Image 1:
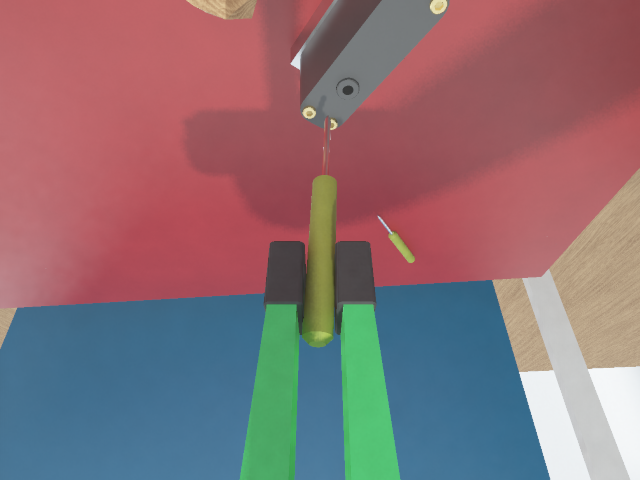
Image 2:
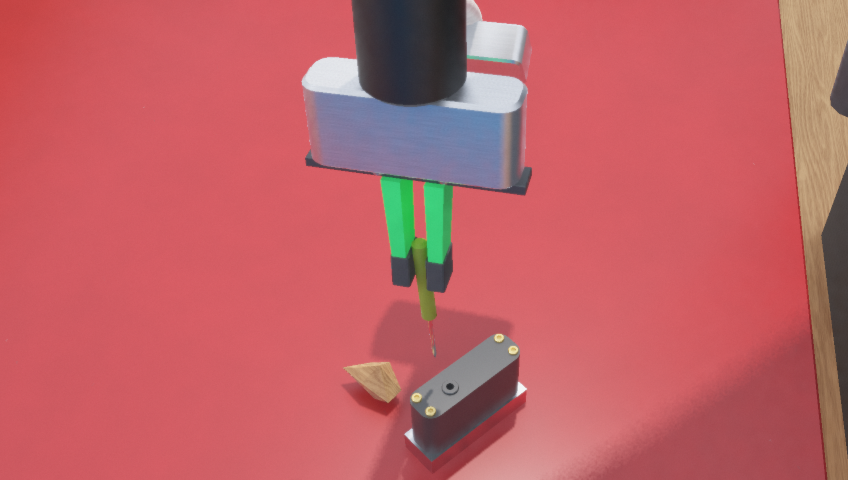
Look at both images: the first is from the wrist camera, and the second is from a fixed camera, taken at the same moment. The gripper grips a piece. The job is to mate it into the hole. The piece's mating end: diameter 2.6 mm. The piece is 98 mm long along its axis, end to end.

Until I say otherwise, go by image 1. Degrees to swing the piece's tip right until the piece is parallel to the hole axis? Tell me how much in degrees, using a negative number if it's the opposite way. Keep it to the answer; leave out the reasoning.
-3.7

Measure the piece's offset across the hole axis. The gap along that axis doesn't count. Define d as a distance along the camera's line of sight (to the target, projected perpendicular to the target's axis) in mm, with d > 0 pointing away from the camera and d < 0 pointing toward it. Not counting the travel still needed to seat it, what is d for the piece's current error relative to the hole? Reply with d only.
-5.0

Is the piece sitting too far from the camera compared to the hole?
No

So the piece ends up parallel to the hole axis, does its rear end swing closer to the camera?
no

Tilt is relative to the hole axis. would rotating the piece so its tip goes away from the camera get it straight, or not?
no
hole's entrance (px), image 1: (347, 90)
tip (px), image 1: (328, 115)
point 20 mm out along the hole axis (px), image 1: (351, 120)
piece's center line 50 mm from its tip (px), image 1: (323, 208)
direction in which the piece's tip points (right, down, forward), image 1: [0.04, -0.82, 0.56]
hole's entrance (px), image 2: (450, 386)
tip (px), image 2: (435, 357)
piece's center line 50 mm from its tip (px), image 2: (427, 301)
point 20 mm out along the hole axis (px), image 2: (449, 367)
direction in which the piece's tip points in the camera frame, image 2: [0.09, 0.72, 0.69]
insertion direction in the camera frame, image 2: [0.03, 0.68, 0.73]
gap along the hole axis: 21.2 mm
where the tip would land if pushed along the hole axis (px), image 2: (436, 378)
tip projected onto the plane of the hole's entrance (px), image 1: (326, 83)
